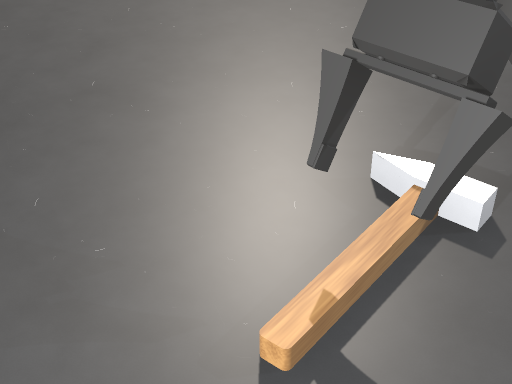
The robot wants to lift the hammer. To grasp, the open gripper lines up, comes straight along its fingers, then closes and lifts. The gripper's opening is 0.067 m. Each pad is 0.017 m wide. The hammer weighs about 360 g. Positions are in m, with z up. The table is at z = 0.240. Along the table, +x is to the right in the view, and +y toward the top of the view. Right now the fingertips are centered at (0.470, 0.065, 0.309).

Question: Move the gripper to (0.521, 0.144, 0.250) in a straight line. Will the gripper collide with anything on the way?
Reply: Yes
